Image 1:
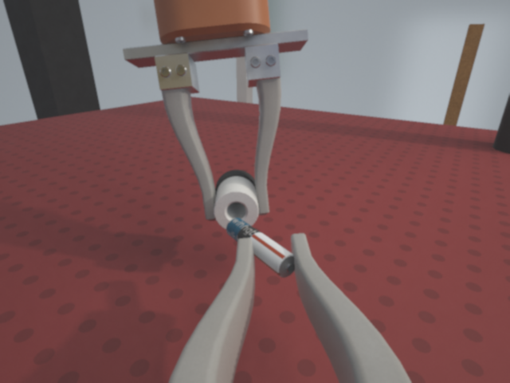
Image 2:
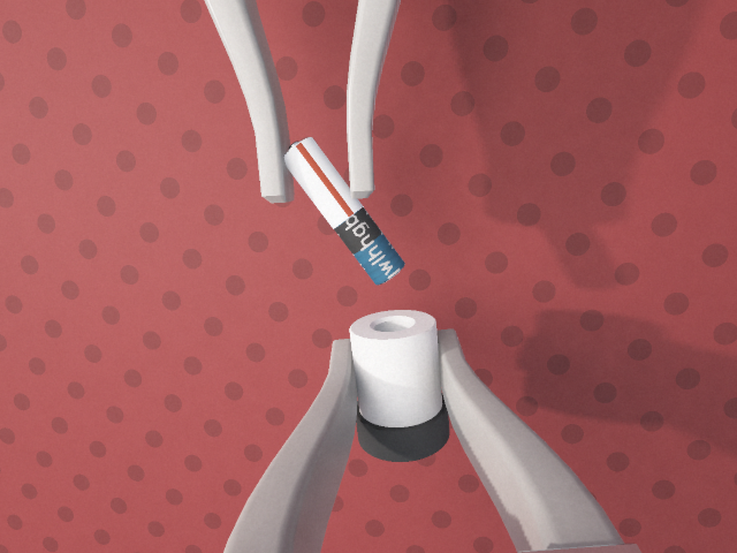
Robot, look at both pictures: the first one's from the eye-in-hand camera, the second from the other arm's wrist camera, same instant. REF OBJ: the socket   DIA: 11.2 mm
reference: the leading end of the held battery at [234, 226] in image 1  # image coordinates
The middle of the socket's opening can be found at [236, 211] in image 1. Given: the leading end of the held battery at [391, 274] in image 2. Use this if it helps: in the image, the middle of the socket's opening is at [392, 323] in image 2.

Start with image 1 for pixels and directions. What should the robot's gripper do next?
Swing the held battery's back end 31° left and 2° away from the camera, pivoting on its tip. Shift the held battery 0.8 mm right and 2.1 mm towards the camera. Then slide it straight in.
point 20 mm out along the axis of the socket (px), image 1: [236, 228]
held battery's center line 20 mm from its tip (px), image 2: [349, 218]
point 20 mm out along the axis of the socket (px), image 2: [385, 256]
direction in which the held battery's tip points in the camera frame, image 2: [0.60, 0.79, 0.14]
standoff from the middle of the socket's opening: 14.0 mm
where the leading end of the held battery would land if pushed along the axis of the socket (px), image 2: [395, 320]
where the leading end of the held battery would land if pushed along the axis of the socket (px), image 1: [234, 215]
